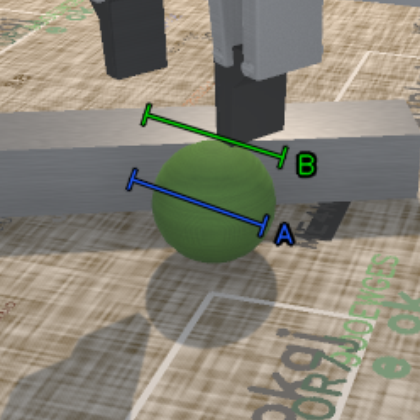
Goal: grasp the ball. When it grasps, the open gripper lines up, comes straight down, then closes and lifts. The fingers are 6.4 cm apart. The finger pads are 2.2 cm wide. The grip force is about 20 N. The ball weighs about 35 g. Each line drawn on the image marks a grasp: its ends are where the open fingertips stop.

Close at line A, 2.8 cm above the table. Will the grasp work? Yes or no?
Yes
